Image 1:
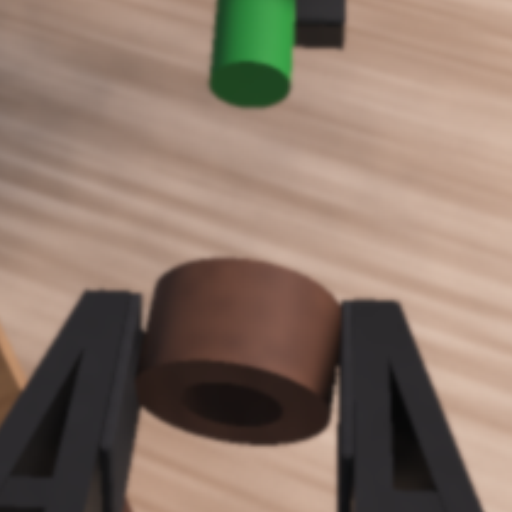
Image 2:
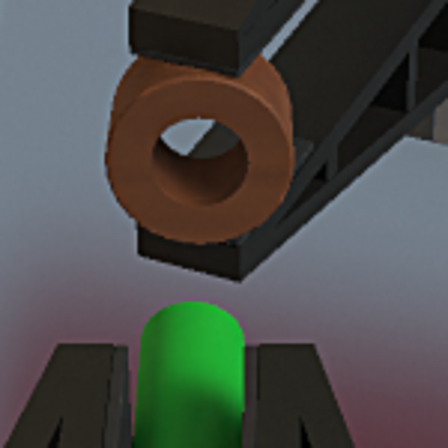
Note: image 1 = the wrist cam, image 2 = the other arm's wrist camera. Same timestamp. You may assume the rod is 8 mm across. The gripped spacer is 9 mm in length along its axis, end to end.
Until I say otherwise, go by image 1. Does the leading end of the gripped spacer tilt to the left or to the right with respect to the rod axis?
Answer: Right
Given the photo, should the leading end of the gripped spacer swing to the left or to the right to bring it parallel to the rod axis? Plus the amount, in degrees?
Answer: 6° left
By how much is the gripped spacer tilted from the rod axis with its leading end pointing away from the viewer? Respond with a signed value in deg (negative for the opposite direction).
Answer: -1
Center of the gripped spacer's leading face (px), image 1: [249, 303]
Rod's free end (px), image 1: [249, 85]
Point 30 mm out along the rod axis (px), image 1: [229, 374]
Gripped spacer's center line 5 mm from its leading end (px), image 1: [240, 356]
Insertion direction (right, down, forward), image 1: [0.03, -0.78, 0.63]
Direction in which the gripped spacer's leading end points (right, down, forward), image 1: [0.13, -0.77, 0.62]
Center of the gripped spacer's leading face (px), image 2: [199, 163]
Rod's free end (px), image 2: [192, 343]
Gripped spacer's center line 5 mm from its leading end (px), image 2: [200, 137]
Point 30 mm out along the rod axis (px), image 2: [201, 134]
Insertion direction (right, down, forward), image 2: [0.01, 0.46, -0.89]
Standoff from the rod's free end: 23.3 mm
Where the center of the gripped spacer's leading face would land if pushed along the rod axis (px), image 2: [191, 329]
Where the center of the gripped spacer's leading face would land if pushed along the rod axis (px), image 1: [263, 86]
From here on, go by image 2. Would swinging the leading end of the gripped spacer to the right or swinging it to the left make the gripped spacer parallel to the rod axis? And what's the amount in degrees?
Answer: 0°
